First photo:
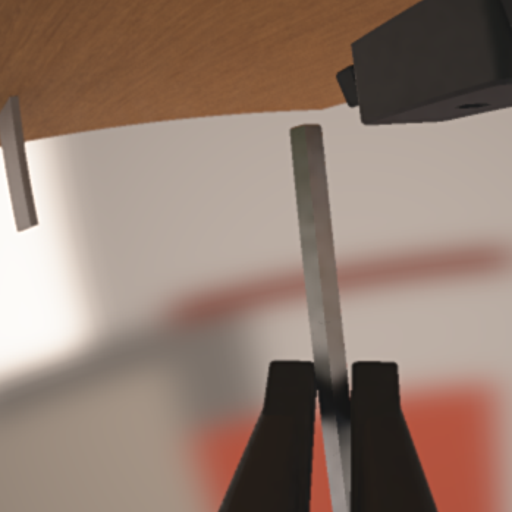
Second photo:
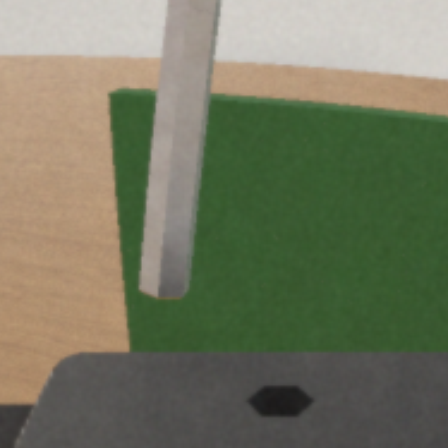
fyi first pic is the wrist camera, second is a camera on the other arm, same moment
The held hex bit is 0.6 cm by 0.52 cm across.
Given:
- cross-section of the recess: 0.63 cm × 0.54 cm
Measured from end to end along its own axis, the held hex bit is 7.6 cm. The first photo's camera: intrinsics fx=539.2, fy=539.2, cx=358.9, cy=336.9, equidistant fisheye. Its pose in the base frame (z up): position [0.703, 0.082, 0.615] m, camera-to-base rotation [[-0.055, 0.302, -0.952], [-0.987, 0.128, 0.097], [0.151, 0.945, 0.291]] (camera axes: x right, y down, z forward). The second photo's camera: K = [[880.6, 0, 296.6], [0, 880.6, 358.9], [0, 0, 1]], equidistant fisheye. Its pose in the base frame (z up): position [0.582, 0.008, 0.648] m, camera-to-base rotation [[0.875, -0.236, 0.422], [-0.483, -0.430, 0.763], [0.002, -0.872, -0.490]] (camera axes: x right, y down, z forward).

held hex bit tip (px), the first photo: (305, 127)
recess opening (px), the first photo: (473, 105)
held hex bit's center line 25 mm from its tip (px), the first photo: (321, 277)
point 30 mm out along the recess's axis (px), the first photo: (490, 284)
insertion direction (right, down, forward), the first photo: [-0.12, -0.95, -0.28]
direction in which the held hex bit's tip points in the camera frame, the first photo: [-0.10, -0.99, -0.13]
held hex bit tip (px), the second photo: (164, 291)
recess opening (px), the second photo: (280, 400)
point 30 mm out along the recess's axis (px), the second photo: (277, 63)
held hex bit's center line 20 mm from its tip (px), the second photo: (181, 119)
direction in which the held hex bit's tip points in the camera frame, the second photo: [-0.14, 0.91, 0.38]
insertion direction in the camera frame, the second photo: [0.00, 0.89, 0.46]
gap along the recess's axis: 0.5 mm
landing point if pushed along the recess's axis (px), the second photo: (164, 295)
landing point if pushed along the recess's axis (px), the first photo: (305, 124)
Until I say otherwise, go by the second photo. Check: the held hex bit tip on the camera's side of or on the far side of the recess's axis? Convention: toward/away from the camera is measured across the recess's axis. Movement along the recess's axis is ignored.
far side
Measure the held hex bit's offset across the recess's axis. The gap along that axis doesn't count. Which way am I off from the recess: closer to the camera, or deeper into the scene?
Deeper into the scene.
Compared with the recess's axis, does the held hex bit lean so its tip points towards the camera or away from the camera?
towards
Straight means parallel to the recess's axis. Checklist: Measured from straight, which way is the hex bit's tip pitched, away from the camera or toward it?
The tip is pitched 4° toward the camera.
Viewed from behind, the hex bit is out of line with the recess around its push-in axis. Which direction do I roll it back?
Clockwise
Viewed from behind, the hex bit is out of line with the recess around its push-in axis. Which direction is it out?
Counterclockwise
